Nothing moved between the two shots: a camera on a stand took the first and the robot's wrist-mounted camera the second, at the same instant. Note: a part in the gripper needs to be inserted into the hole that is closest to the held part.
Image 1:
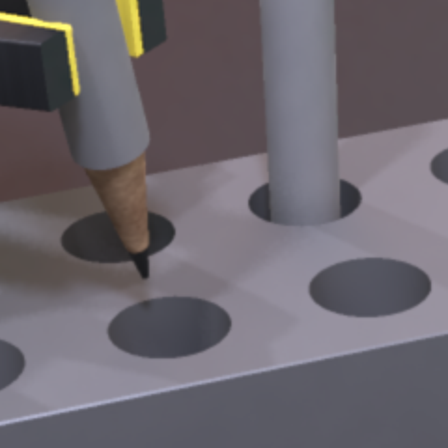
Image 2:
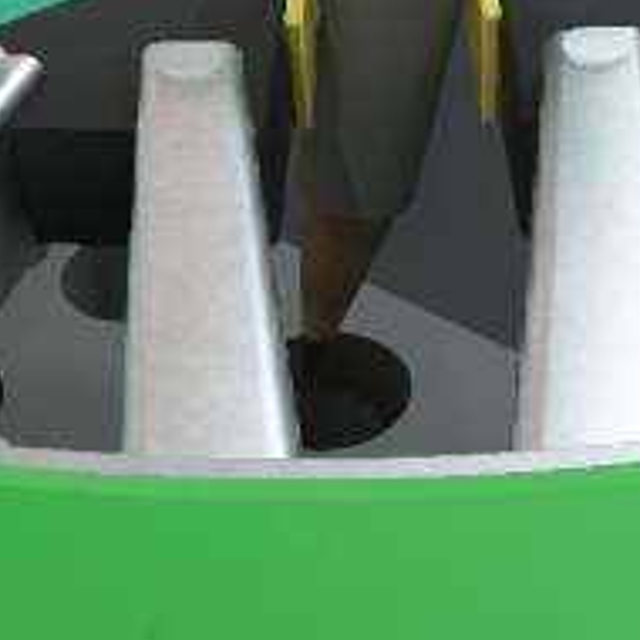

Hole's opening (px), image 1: (169, 326)
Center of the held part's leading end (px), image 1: (145, 276)
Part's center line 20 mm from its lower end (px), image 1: (117, 173)
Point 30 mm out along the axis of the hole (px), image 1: (154, 148)
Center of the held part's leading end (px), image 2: (308, 373)
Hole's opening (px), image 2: (325, 388)
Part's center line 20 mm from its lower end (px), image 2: (342, 226)
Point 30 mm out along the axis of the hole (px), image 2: (305, 170)
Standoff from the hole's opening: 7 mm
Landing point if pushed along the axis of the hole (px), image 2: (313, 418)
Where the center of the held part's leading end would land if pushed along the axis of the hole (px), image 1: (149, 316)
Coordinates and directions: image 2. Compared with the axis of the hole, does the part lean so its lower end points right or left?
Left
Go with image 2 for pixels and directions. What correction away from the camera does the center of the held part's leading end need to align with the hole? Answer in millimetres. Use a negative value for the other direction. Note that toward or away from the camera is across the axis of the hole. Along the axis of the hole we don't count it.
5
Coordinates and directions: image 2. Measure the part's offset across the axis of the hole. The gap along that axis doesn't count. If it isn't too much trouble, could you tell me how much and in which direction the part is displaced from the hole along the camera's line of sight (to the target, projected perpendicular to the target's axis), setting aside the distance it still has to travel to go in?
5 mm toward the camera
